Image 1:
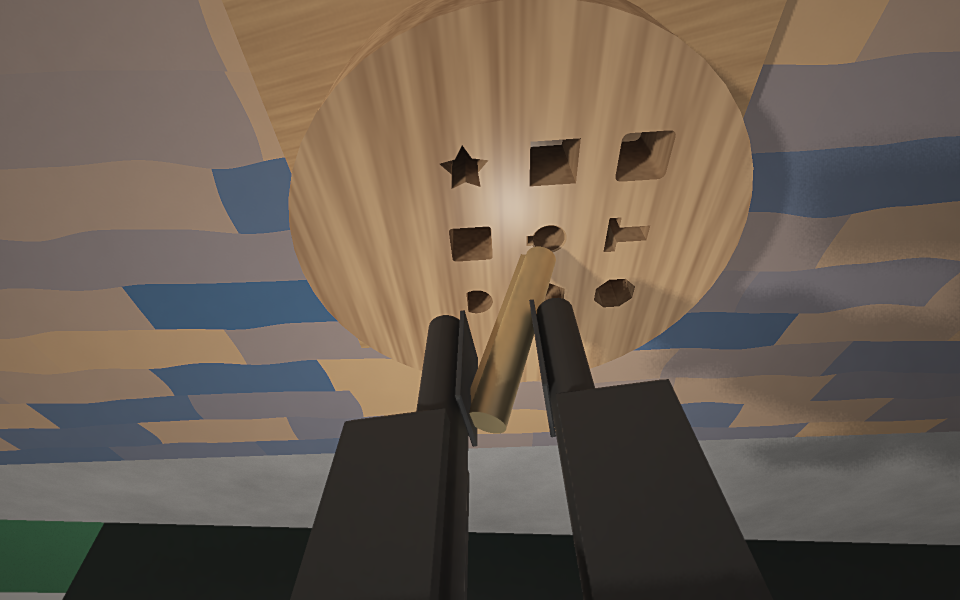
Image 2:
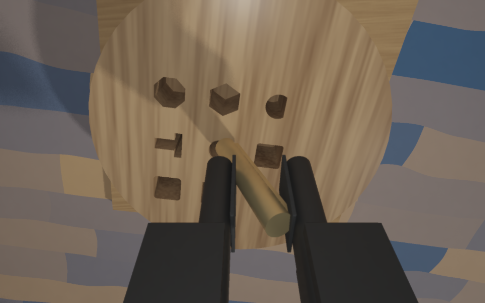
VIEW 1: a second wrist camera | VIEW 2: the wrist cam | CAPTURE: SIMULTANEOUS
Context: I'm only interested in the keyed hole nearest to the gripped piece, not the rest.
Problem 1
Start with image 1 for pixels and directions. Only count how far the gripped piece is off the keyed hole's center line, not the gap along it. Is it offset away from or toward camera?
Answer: Away

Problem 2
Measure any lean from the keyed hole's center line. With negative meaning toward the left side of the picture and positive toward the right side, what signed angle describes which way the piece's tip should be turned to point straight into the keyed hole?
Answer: -19.8°

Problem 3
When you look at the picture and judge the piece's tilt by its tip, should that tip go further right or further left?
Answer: The tip should go further left.

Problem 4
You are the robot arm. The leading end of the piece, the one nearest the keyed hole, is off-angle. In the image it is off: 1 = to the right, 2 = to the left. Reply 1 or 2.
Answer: 1

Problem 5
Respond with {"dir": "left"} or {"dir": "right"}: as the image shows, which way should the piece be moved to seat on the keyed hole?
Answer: {"dir": "right"}

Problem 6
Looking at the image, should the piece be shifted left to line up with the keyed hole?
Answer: No

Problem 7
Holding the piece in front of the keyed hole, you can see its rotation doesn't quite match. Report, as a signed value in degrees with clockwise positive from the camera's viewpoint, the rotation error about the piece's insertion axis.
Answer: -7.6 degrees
